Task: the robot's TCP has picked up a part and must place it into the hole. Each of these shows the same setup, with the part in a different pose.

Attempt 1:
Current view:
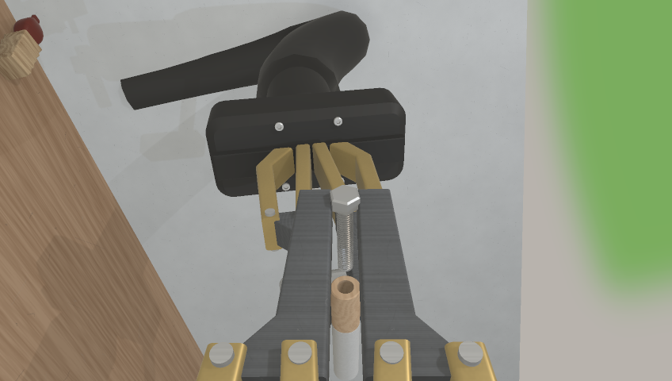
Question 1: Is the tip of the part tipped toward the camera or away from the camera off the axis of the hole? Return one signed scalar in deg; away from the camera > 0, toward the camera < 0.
0
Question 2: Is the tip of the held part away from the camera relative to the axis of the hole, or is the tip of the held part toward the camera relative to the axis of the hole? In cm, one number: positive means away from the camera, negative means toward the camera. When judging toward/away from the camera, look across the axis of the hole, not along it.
0.00
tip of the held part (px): (345, 266)
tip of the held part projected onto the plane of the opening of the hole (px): (345, 286)
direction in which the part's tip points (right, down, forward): [0.01, 0.77, 0.64]
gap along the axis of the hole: 1.04 cm

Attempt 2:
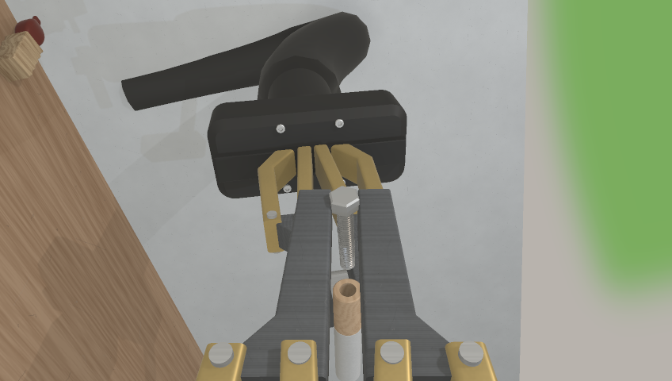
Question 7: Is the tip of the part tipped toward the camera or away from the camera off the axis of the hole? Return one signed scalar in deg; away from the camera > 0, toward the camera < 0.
3
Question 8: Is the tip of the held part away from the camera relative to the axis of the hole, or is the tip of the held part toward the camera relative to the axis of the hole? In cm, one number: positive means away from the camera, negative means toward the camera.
0.13
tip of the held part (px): (347, 264)
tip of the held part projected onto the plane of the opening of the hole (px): (347, 286)
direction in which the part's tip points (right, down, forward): [0.04, 0.74, 0.67]
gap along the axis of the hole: 1.14 cm

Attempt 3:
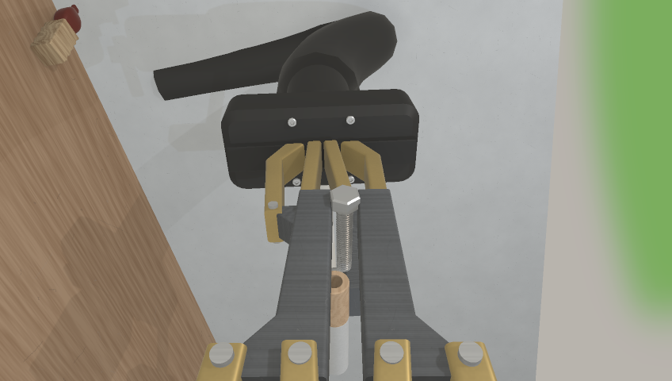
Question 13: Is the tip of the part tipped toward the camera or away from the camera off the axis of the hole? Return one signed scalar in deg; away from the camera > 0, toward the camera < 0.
0
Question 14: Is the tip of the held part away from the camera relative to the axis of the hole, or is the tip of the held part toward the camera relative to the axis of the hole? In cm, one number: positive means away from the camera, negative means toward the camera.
-0.27
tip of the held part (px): (343, 266)
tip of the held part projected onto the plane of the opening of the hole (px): (343, 287)
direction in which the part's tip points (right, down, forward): [-0.01, 0.77, 0.63]
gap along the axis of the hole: 1.08 cm

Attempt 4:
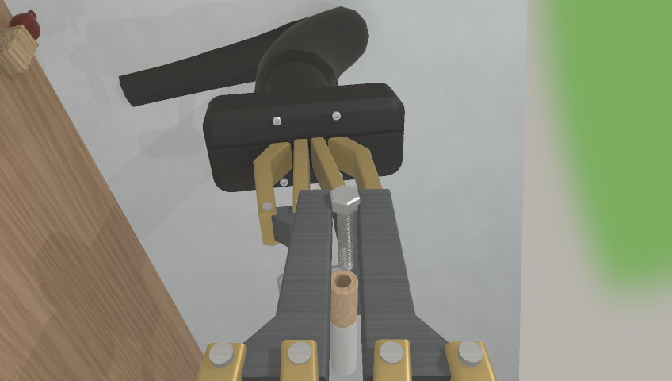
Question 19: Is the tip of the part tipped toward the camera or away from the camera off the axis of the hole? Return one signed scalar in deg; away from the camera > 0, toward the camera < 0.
0
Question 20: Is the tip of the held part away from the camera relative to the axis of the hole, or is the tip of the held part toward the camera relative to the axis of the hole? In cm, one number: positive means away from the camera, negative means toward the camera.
0.02
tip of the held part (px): (346, 266)
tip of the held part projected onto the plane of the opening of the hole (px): (346, 280)
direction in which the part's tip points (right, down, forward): [0.02, 0.77, 0.64]
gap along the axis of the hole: 0.72 cm

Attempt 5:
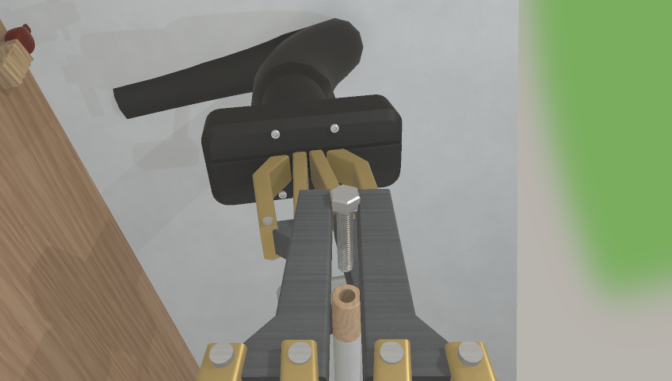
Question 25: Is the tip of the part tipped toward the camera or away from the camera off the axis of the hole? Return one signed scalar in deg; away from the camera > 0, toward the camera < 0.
0
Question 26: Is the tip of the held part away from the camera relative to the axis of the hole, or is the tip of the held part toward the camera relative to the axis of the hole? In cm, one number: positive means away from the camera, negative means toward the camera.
0.26
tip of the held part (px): (345, 266)
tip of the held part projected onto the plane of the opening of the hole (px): (345, 289)
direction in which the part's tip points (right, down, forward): [0.01, 0.78, 0.63]
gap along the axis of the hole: 1.12 cm

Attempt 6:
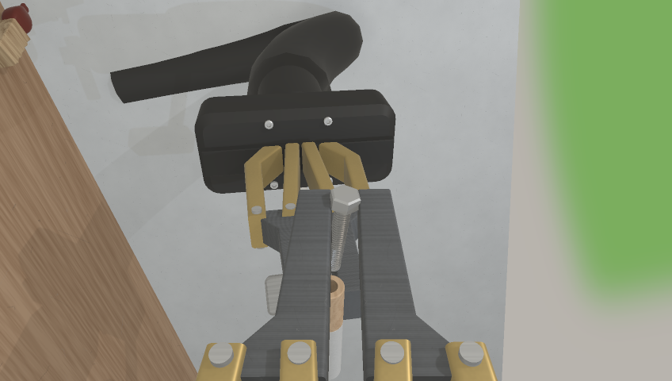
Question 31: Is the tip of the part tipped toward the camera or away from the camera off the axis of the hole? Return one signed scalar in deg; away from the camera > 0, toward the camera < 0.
0
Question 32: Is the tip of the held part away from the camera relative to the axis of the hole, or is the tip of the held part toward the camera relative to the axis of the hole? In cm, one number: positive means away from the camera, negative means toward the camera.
-0.06
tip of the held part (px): (332, 265)
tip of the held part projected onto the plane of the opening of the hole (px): (332, 287)
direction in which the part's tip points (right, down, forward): [-0.13, 0.77, 0.63]
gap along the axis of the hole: 1.08 cm
